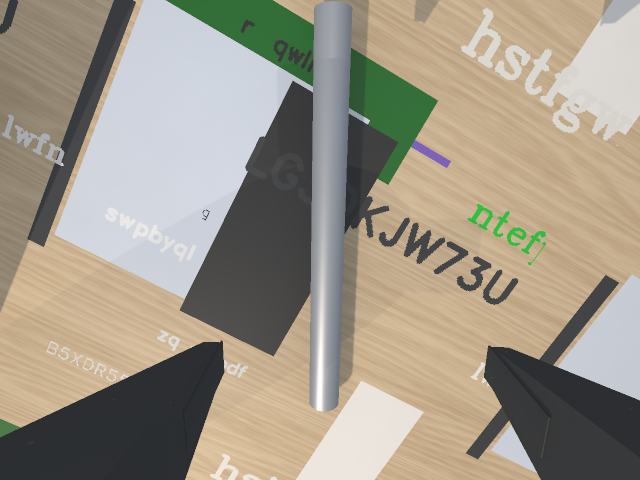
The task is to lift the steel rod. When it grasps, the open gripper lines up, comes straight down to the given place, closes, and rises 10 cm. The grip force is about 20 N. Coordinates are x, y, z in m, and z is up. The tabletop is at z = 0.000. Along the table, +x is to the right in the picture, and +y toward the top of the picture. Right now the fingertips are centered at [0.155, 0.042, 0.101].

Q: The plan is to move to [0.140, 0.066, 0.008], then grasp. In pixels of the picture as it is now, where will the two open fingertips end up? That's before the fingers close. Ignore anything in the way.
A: [240, 218] and [386, 221]

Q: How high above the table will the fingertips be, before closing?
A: 0.008 m

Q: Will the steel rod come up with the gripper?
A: Yes
